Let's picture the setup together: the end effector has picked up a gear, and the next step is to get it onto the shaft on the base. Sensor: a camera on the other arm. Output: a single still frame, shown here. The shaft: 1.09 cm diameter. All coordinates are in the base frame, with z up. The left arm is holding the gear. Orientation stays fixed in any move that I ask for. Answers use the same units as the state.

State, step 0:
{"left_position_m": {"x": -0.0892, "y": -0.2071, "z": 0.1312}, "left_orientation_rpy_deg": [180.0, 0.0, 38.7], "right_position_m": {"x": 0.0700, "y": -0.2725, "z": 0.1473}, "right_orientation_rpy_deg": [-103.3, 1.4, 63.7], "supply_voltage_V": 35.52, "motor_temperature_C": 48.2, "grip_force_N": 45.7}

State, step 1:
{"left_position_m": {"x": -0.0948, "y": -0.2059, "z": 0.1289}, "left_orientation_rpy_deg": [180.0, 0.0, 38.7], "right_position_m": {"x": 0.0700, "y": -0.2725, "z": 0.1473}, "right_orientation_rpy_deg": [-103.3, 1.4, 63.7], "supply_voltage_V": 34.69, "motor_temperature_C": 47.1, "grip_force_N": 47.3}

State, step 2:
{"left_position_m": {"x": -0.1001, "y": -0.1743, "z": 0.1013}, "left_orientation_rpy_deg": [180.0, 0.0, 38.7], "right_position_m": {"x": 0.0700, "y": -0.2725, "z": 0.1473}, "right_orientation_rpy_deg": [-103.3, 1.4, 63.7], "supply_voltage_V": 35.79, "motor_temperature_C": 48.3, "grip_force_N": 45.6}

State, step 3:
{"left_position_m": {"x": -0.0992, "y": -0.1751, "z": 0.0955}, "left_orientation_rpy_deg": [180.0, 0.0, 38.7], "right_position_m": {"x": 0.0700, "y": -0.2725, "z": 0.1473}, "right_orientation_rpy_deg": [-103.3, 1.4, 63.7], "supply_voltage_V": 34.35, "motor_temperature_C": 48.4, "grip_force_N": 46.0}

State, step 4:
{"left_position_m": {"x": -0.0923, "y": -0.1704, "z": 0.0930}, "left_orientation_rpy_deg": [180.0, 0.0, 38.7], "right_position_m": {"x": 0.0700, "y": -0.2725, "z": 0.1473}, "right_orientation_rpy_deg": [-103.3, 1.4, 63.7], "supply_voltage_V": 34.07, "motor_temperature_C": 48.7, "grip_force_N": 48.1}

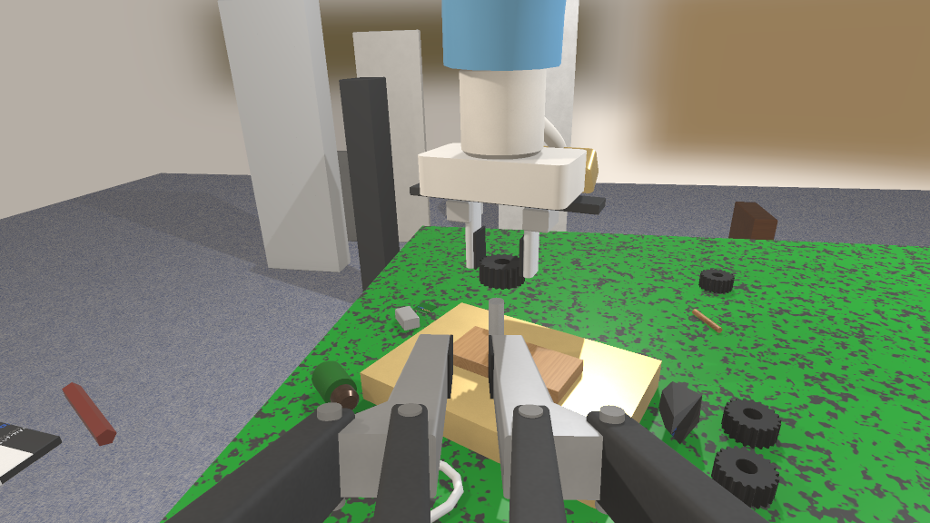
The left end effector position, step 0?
{"x": -0.0892, "y": -0.2071, "z": 0.1312}
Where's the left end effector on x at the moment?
-0.0923 m
